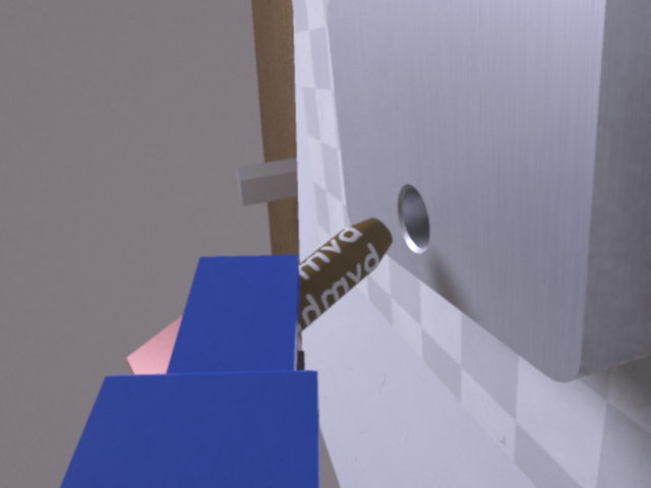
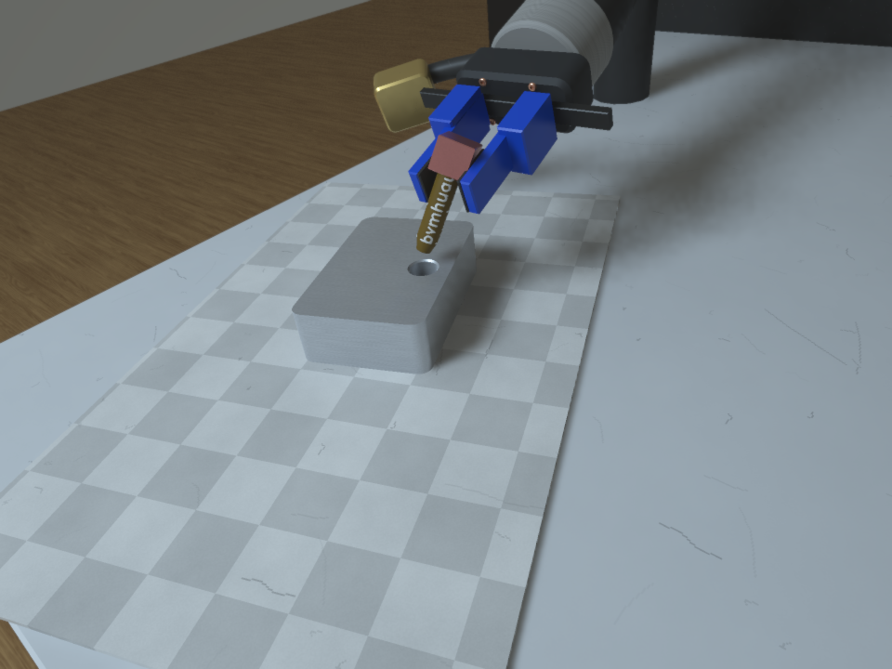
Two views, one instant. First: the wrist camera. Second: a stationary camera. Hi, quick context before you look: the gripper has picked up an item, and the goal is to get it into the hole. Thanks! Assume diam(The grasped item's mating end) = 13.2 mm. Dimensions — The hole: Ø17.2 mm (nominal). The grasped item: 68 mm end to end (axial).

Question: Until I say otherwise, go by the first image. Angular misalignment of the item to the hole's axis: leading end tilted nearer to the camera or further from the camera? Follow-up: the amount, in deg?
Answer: 8° further
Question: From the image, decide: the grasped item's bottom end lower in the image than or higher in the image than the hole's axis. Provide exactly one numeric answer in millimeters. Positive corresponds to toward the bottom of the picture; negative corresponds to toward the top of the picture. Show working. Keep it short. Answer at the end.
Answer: Leading end at (380, 231), hole at (412, 219)
Gap along the axis ≈ 10.6 mm
Pushed straight in, it lands at (416, 223)
Its miss has a component of 5.2 px toward the bottom of the picture
Scale that way ≈ 3.68 px/mm
Offset = 5.2 / 3.68 = 1.4 mm
=> 1.4
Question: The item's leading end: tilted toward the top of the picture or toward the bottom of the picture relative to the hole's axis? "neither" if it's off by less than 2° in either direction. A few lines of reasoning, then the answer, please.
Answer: Leading end at (380, 231)
20 mm back along its center line: (324, 277)
If it were straight, that would be at (308, 246)
The difference has a component of 33.2 px toward the bottom of the picture
At about 3.95 px/mm, that's 33.2 / 3.95 = 8.4 mm
Its tail end leans asin(8.4 / 20) = 25° that way, so its leading end points toward the top of the picture
=> up
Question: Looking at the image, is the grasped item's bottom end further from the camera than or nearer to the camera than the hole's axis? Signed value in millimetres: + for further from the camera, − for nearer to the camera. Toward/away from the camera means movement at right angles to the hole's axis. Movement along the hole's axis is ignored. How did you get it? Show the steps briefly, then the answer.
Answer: The first image: leading end at (380, 231), hole at (412, 219)
The second image: leading end at (423, 250), hole at (423, 267)
Let g be the gap along the axis, d the offset away from the first image's camera, and s the offset downward in the first image
s ≈ 1.4 mm
In the first image it looks 8.8 mm out along the axis: 0.91 g + 0.41 d = 8.8
In the second image it looks 10.1 mm out along the axis: 0.86 g - 0.51 d - 0.02 s = 10.1
Solving: g = 10.6 mm, d = -2.0 mm
=> -2.0
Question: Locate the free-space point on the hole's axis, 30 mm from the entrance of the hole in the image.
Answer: (307, 241)
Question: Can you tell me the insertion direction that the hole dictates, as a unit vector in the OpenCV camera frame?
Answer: [0.95, -0.20, 0.24]
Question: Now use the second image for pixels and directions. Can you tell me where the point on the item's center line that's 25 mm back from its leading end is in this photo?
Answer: (436, 211)
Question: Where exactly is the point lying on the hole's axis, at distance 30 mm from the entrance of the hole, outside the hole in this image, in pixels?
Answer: (417, 222)
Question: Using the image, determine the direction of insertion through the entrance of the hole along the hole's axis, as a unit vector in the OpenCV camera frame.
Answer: [0.10, 0.79, 0.60]
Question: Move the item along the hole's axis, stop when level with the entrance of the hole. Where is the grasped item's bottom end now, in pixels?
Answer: (425, 265)
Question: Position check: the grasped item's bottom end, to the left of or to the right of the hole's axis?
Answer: right
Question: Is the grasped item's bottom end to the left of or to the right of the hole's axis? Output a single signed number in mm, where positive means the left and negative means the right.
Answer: -1.5
